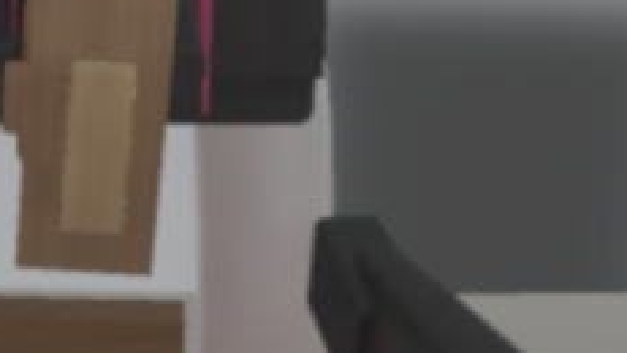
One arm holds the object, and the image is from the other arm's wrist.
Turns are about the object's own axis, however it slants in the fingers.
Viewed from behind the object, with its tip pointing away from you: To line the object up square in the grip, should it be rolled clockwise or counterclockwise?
clockwise
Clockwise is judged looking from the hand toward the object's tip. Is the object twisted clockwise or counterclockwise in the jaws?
counterclockwise
